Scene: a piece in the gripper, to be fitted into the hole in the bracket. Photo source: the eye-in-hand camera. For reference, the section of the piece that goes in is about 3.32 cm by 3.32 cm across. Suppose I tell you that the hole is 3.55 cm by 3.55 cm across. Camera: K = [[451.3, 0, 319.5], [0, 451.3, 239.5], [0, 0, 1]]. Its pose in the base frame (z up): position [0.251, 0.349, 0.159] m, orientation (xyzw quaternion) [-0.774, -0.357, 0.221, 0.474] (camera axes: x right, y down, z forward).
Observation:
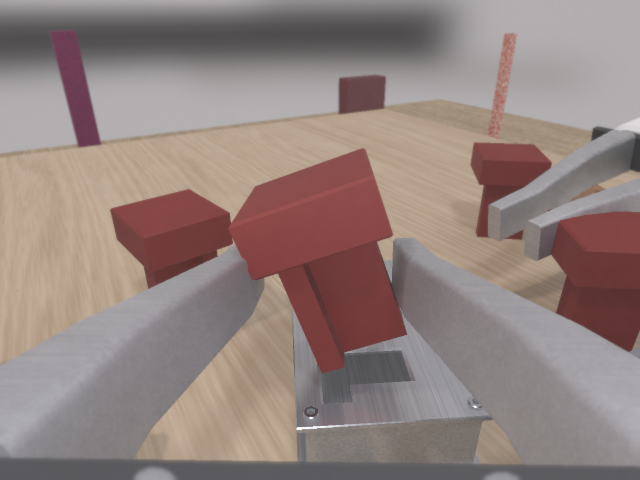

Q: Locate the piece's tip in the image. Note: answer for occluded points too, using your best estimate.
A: [363, 335]

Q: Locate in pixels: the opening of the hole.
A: [363, 365]

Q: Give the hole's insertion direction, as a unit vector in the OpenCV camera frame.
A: [0.00, 0.89, 0.45]

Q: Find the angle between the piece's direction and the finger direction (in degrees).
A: 81

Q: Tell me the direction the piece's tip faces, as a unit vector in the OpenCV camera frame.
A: [0.34, 0.88, 0.34]

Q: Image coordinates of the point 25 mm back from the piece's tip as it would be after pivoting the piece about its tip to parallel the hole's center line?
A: [365, 280]

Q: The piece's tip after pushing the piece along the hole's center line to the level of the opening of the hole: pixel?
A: [361, 364]

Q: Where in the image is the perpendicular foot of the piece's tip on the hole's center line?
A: [365, 335]

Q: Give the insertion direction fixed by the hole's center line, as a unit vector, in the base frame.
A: [0.00, 0.00, -1.00]

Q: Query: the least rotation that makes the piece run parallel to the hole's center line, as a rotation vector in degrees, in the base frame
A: [-12, 17, 0]

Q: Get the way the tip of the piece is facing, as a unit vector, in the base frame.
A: [0.29, 0.20, -0.94]

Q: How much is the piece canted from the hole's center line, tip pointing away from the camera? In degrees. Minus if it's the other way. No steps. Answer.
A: -3

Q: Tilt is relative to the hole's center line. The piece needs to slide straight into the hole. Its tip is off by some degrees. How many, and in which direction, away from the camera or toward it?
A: 3 degrees, toward the camera.

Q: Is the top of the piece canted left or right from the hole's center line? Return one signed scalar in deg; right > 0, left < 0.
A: -20

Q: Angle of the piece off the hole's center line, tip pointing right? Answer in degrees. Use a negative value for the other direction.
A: 20

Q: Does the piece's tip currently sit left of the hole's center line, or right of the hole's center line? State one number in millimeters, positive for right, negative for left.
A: -0.8

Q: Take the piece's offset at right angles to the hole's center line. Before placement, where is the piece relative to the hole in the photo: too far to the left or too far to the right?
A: It's too far to the left.

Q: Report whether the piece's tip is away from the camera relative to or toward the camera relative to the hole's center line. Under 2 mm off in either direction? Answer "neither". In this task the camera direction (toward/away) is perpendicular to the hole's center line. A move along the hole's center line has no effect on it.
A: neither

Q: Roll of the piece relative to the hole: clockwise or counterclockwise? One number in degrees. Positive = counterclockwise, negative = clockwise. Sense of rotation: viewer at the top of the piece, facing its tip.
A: -5

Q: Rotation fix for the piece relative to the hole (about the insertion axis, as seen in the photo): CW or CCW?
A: CCW
